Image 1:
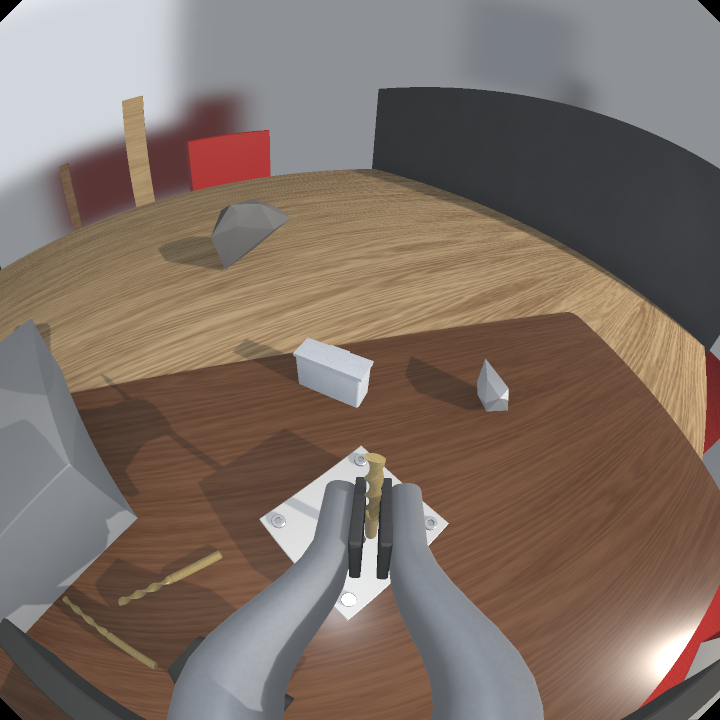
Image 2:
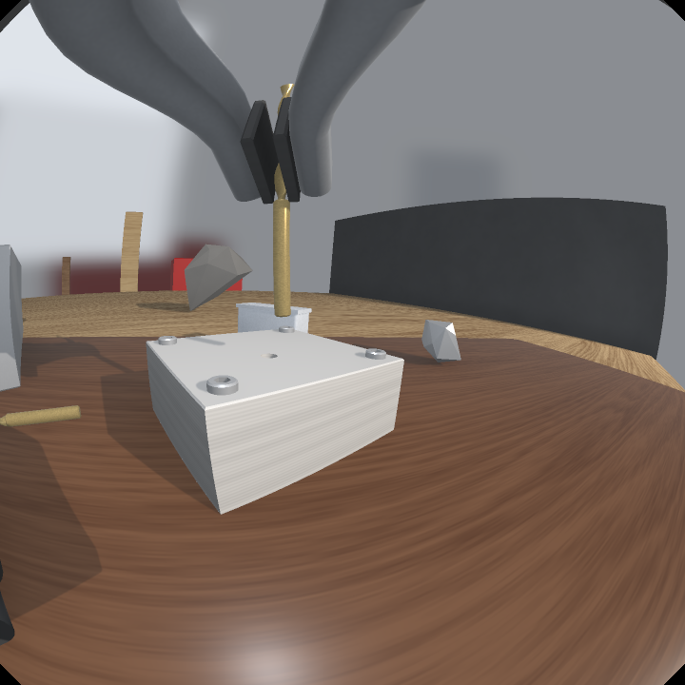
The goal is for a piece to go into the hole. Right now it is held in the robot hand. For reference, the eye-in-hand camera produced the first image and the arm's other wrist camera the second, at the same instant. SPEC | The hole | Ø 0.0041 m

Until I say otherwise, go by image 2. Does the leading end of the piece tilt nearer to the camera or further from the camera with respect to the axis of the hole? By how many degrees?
1° further
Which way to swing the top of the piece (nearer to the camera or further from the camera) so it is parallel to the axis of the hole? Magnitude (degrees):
1° further
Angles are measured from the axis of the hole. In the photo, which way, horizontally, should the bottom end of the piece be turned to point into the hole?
Left
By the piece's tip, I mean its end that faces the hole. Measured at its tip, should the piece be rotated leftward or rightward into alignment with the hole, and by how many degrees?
Leftward, 5°
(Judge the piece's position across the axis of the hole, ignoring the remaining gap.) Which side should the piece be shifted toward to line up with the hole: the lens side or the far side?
the far side
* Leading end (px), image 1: (370,533)
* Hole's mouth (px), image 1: (360,539)
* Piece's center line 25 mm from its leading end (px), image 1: (372,514)
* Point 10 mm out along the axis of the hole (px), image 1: (362,532)
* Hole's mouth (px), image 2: (269,355)
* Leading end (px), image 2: (282,316)
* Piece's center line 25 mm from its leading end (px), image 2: (281,207)
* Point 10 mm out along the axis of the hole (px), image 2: (270,313)
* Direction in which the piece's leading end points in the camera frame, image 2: [0.00, 0.97, 0.24]
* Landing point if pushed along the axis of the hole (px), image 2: (281,357)
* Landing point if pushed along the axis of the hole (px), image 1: (368,540)
